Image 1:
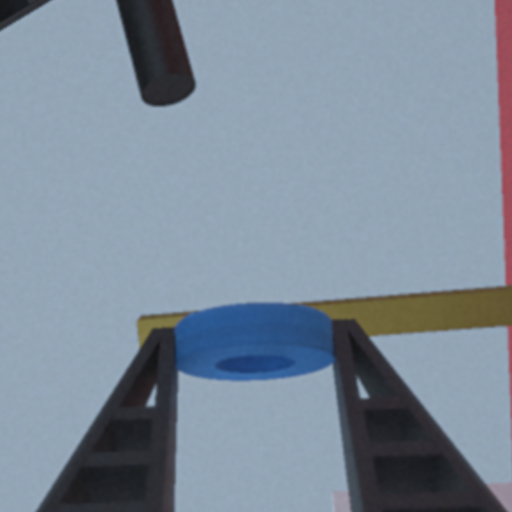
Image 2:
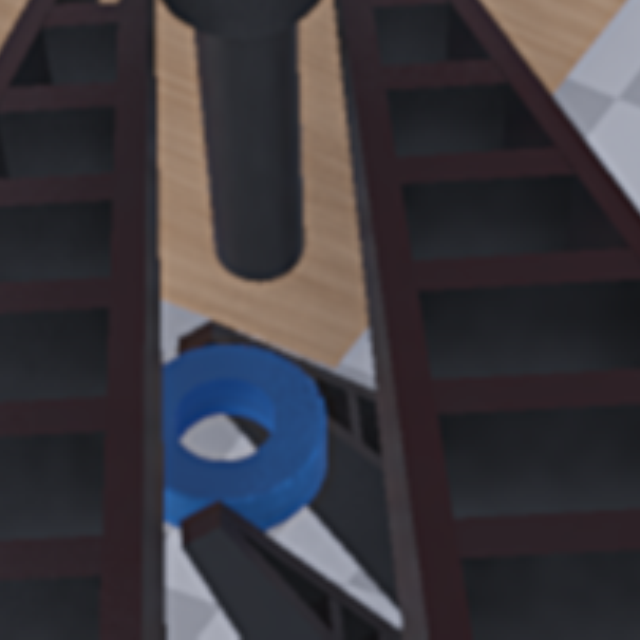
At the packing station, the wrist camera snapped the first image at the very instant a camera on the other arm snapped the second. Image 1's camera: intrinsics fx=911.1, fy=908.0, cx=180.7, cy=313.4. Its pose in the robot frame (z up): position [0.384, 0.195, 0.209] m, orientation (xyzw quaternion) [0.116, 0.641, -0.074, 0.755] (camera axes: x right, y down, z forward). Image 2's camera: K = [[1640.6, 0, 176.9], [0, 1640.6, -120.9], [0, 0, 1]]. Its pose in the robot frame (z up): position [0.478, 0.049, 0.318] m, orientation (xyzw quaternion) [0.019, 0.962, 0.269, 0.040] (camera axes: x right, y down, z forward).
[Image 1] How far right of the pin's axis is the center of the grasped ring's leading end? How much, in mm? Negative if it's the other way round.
+2
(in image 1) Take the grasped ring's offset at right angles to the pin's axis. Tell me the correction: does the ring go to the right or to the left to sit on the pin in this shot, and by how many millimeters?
To the left, 2 millimeters
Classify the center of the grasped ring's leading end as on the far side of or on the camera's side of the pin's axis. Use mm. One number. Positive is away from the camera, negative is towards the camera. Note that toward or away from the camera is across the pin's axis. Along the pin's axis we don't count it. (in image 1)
+4
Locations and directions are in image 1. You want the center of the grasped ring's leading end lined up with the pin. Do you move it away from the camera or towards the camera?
towards
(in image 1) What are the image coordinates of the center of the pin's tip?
(168, 91)
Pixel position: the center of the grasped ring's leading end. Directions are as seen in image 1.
(252, 324)
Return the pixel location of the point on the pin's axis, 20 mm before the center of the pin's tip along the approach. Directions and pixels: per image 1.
(208, 238)
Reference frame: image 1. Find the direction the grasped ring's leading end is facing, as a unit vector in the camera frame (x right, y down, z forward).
[-0.02, -0.96, 0.28]
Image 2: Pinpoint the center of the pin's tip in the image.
(259, 243)
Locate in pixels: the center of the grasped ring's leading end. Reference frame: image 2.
(224, 417)
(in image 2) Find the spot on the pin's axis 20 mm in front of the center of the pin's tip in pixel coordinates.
(268, 381)
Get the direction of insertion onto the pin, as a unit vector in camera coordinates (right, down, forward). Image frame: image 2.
[-0.07, -0.73, -0.68]
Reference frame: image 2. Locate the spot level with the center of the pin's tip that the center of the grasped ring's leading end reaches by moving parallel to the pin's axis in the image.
(204, 218)
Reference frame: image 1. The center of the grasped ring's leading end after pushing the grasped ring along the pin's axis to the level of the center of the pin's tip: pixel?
(191, 102)
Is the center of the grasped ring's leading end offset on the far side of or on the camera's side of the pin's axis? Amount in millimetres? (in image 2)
3 mm to the far side
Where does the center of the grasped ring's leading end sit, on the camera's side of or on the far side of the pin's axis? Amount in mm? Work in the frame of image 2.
3 mm to the far side
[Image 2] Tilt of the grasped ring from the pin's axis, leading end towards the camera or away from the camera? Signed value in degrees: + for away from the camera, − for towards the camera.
+12
